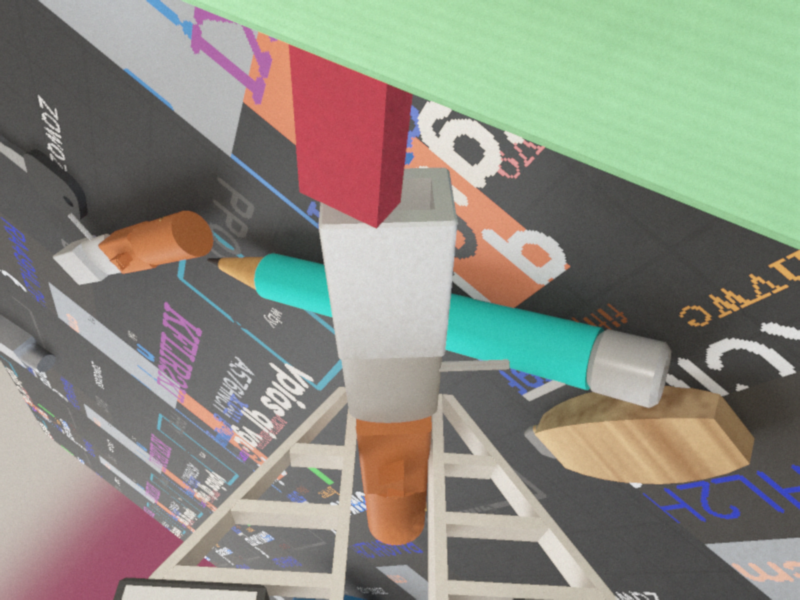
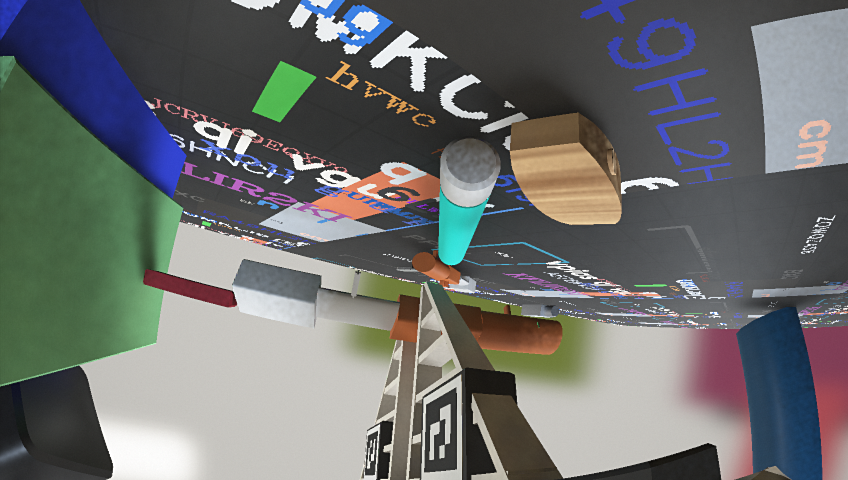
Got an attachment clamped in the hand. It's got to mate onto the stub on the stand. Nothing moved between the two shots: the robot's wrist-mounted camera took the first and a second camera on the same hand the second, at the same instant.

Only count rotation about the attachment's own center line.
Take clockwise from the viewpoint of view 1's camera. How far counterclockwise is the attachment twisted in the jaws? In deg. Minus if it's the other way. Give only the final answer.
+4

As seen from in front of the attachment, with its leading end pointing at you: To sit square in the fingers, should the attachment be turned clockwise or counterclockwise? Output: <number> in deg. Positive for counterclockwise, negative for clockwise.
-4
